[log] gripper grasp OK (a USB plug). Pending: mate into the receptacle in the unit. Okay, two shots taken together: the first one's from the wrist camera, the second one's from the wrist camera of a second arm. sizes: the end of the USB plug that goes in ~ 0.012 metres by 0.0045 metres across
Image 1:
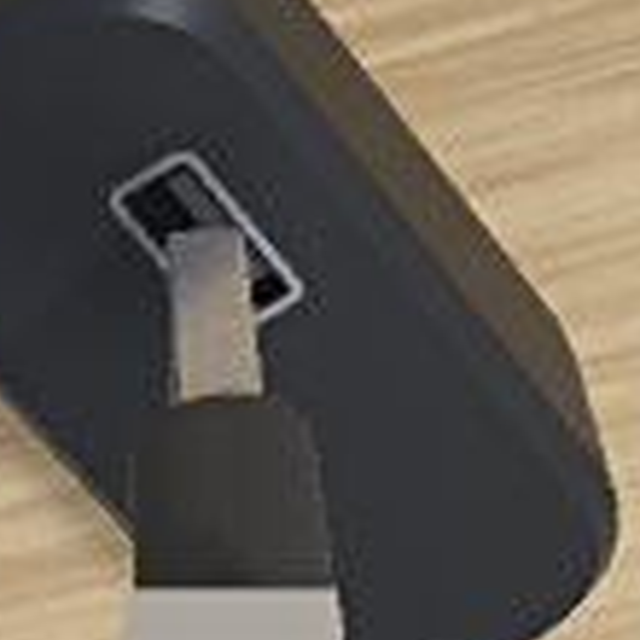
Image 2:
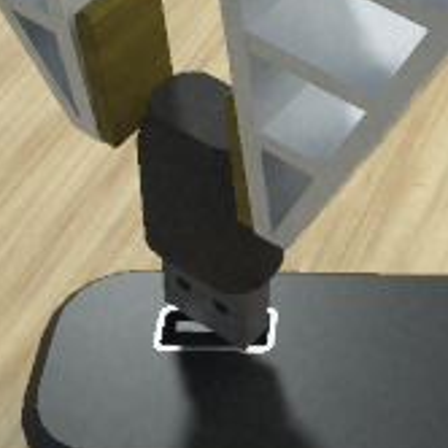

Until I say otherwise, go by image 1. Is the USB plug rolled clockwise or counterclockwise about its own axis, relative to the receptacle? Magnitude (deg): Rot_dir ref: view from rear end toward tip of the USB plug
clockwise, 33°

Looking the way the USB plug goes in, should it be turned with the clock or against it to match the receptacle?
Against it

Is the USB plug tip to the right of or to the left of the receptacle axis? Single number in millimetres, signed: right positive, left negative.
-0.4

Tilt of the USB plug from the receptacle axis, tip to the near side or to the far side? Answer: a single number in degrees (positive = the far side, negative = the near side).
-3

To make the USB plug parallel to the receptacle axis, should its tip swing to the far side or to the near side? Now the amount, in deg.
far side, 3°

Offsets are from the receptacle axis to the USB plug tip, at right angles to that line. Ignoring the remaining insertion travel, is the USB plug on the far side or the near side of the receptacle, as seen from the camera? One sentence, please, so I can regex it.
It is on the far side.

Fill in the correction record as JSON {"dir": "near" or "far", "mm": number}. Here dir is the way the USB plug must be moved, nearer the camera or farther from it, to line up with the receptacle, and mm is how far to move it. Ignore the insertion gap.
{"dir": "near", "mm": 0.7}

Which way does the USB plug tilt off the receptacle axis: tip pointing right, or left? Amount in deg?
left, 1°

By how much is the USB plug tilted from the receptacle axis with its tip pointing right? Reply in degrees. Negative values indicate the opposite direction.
-1
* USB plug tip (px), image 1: (204, 305)
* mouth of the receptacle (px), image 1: (207, 245)
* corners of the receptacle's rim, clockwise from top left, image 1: (116, 198), (185, 157), (295, 291), (228, 330)
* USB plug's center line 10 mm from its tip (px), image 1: (219, 462)
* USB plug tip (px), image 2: (216, 314)
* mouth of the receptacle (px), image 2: (216, 329)
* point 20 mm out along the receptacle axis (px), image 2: (203, 214)
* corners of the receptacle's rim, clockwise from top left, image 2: (165, 310), (271, 312), (267, 347), (158, 346)
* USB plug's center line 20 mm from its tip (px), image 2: (212, 197)
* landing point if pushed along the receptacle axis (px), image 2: (218, 334)
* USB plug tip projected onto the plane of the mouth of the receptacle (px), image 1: (201, 255)

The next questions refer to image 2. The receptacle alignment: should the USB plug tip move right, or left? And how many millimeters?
left, 0.3 mm
